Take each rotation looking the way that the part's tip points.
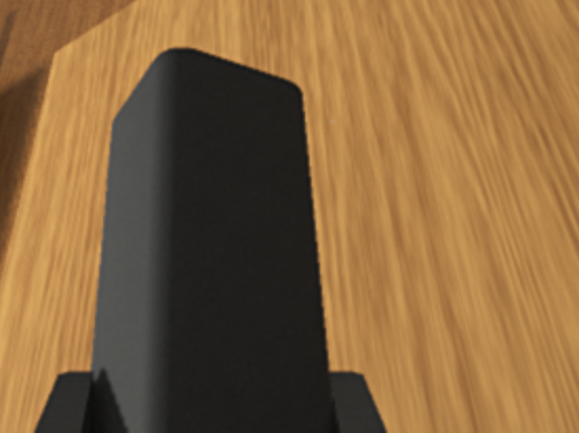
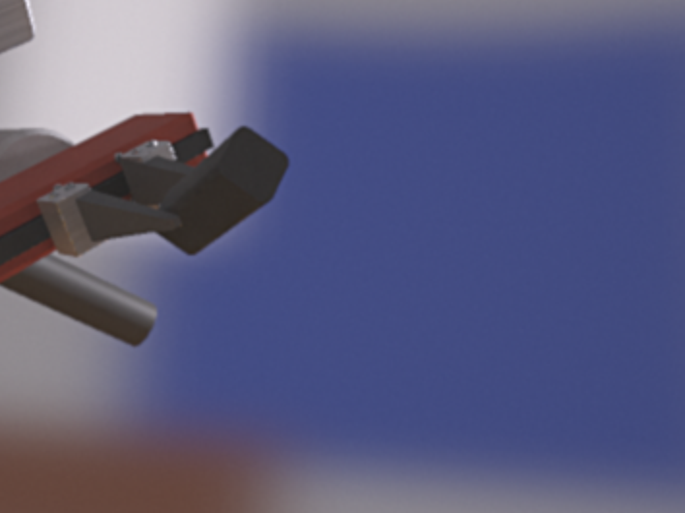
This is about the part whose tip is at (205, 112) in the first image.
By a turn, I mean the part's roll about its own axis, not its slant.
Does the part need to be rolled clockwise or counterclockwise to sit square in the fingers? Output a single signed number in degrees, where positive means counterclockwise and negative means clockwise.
+26.3
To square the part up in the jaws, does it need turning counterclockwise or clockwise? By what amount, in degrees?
Counterclockwise, 26.3 deg
